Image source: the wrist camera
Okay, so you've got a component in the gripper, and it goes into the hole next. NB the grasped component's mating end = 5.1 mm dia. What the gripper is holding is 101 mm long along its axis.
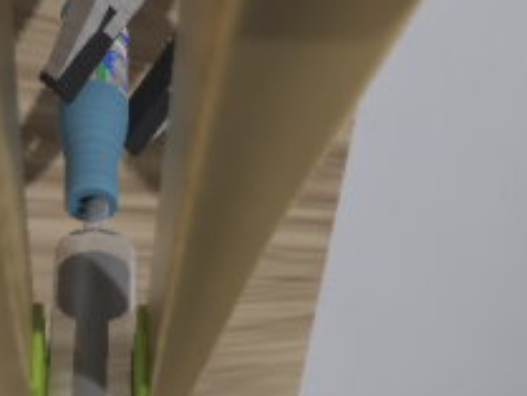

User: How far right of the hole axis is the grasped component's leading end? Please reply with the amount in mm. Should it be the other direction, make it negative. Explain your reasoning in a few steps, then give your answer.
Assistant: Leading end at (97, 205), hole at (91, 205)
Gap along the axis ≈ 0.2 mm
Pushed straight in, it lands at (97, 205)
Its miss has a component of 5.8 px right
Scale that way ≈ 5.42 px/mm
Offset = 5.8 / 5.42 = 1.1 mm
Answer: 1.1
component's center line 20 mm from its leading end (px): (93, 295)
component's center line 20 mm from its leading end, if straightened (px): (96, 295)
